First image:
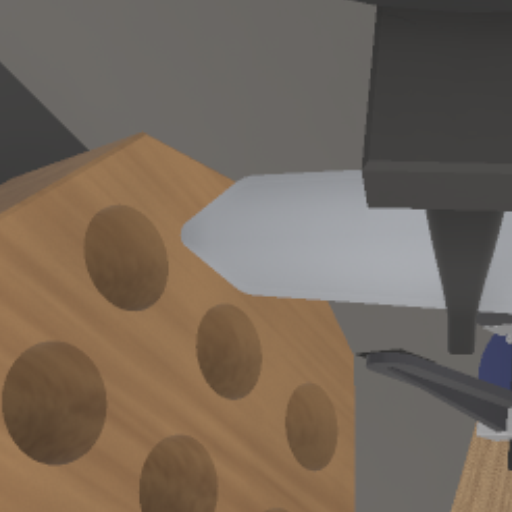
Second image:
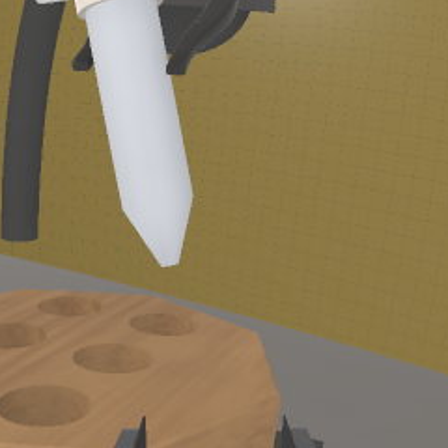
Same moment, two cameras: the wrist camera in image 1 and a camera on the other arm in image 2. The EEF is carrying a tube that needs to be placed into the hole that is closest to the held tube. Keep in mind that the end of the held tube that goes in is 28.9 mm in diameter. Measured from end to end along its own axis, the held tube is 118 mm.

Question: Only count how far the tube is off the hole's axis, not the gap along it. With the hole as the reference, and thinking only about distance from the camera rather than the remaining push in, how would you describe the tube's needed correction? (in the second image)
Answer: Closer to the camera

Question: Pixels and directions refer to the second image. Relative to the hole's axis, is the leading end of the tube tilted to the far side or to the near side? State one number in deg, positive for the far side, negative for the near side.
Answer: -6
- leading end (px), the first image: (192, 234)
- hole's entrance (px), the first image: (128, 257)
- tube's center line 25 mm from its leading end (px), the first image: (258, 235)
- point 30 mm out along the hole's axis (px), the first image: (212, 234)
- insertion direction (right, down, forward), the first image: [-0.87, 0.19, 0.45]
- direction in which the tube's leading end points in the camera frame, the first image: [-0.79, -0.03, 0.61]
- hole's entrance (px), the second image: (164, 324)
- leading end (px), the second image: (169, 264)
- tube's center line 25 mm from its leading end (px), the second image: (158, 205)
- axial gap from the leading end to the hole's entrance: 0.0250 m
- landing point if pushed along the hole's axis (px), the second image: (165, 322)
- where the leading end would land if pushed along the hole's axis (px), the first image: (122, 253)

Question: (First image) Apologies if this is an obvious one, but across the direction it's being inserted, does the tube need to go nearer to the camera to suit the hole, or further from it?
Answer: further

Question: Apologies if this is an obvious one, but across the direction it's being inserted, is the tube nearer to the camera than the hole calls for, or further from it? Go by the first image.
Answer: nearer

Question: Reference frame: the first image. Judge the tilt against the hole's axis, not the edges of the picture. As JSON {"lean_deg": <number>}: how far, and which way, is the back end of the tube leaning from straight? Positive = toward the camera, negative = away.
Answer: {"lean_deg": 13}

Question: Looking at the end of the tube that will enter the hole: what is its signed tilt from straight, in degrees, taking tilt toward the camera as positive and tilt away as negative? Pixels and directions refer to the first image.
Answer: -13°
